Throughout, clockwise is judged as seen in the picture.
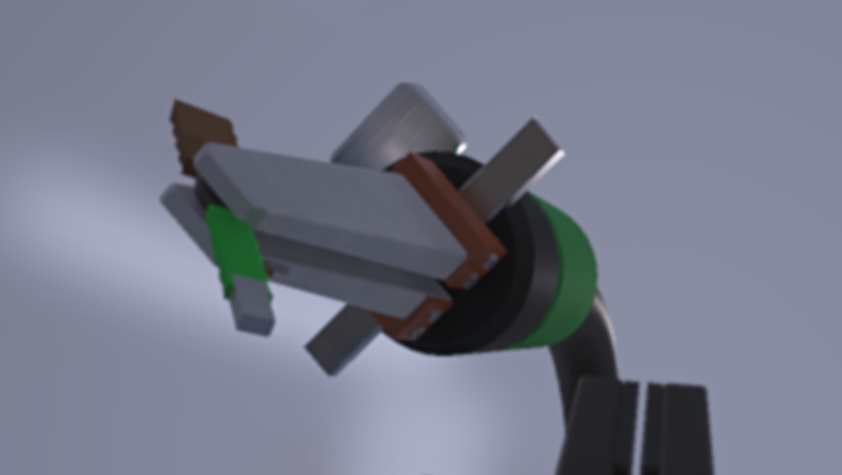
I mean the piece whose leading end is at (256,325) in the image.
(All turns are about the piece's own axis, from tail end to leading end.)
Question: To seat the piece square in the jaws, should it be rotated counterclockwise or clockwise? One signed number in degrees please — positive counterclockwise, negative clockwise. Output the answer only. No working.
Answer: -19

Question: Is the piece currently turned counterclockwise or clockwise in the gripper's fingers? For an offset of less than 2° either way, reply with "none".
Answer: counterclockwise
